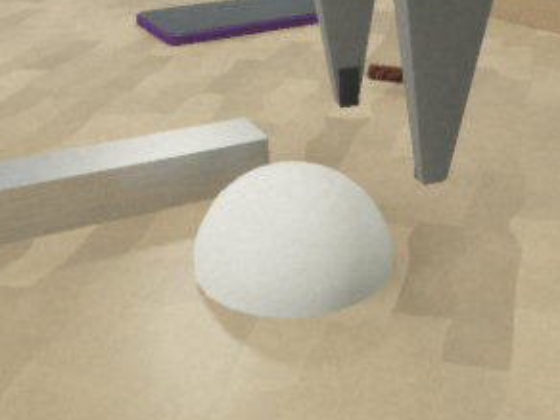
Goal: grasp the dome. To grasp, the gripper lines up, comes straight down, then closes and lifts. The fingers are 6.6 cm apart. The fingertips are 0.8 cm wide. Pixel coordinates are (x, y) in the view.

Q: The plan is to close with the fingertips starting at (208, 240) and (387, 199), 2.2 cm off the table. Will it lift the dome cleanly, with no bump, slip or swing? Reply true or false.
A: false
